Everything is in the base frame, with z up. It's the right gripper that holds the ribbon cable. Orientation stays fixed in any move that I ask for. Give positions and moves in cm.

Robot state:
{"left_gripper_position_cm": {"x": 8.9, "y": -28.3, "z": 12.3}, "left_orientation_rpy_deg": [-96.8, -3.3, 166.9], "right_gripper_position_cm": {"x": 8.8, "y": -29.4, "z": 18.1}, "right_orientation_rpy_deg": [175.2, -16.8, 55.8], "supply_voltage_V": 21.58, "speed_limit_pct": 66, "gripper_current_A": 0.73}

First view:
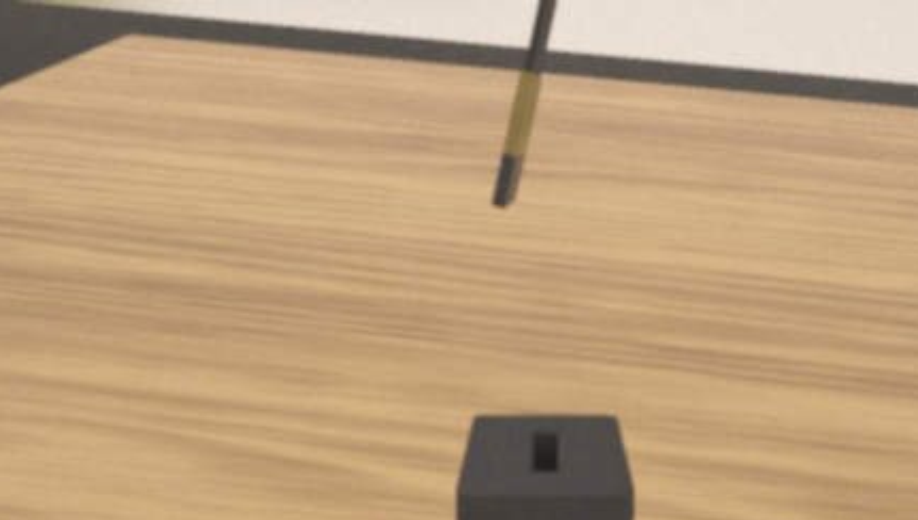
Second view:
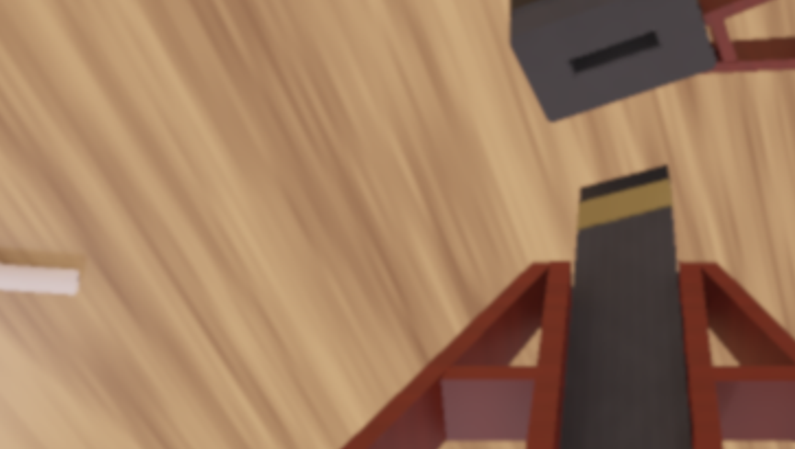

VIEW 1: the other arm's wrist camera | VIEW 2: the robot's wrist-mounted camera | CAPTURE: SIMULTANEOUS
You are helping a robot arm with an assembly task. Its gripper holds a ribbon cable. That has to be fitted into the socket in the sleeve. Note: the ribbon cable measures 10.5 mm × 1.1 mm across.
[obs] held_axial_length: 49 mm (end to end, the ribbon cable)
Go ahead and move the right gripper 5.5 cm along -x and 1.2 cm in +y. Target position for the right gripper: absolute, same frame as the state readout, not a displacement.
{"x": 3.3, "y": -28.2, "z": 18.1}
